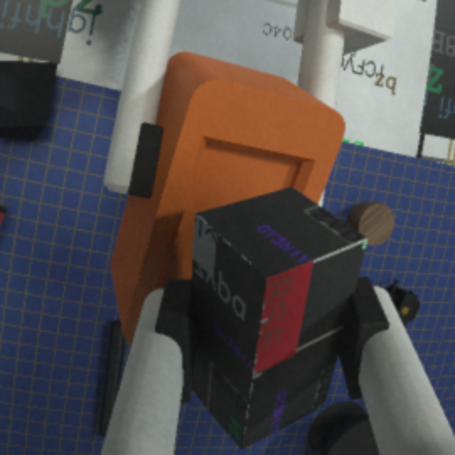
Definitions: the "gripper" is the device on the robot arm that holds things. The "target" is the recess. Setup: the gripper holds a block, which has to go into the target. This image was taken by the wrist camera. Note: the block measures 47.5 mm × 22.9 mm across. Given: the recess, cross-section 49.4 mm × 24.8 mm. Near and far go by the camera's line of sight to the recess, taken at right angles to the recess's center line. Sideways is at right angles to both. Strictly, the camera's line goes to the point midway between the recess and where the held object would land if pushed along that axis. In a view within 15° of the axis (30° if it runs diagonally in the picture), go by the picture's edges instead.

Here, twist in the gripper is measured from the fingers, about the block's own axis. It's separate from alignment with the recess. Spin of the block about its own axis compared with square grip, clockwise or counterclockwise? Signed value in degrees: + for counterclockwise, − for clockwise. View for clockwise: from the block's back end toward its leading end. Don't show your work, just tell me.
-5
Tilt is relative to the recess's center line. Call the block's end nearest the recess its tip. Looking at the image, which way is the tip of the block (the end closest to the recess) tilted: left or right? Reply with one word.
left
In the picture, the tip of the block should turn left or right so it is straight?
right
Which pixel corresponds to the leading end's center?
[236, 293]
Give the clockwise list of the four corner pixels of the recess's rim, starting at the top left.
[208, 146], [305, 166], [241, 333], [151, 326]
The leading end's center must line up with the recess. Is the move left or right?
right
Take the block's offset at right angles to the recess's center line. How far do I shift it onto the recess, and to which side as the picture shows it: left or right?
2.7 mm to the right
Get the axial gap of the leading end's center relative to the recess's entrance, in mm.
16.2
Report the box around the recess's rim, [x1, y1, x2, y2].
[151, 146, 305, 333]
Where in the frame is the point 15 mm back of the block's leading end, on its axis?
[278, 334]
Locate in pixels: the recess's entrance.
[226, 250]
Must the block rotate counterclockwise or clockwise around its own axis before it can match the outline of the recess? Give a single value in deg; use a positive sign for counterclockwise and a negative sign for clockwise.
-16
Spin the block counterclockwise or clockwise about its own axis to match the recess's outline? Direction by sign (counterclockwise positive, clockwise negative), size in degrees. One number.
-16
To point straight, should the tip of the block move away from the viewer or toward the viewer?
away
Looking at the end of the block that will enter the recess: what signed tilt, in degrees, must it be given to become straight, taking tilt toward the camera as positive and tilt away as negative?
-12°
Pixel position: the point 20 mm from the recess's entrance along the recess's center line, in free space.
[252, 297]
